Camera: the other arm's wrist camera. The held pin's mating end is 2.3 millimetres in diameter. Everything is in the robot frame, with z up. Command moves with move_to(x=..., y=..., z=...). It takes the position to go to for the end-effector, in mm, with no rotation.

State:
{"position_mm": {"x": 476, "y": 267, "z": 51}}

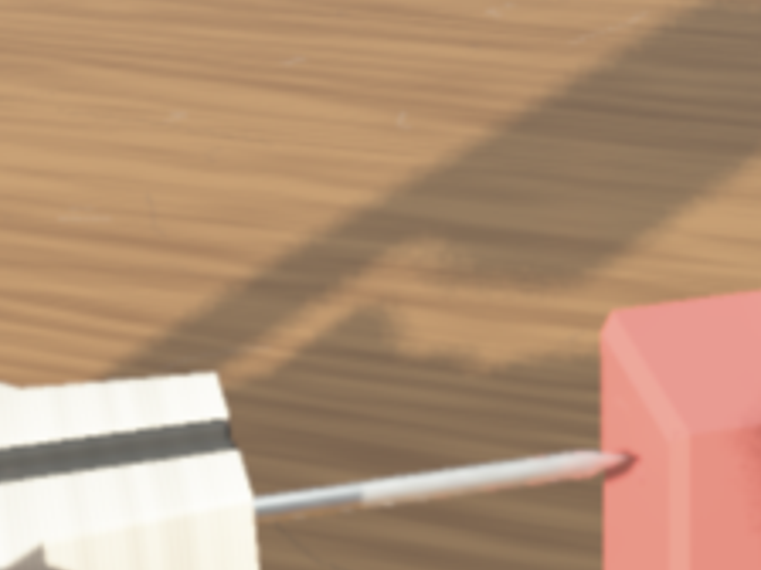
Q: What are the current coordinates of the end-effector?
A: {"x": 476, "y": 267, "z": 51}
